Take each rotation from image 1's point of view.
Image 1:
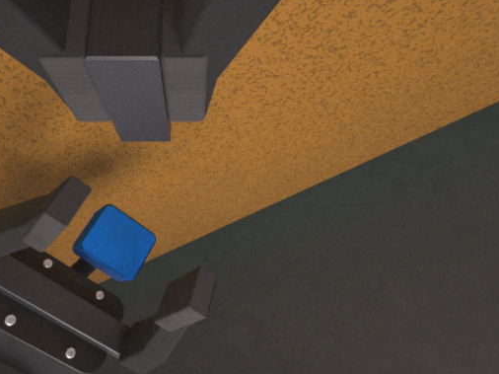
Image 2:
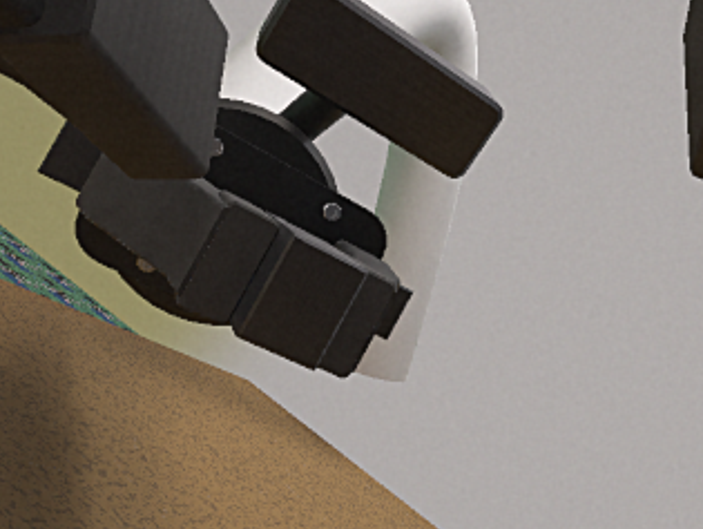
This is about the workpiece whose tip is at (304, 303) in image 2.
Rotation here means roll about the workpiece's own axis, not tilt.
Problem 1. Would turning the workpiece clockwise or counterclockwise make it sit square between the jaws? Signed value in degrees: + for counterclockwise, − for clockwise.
0
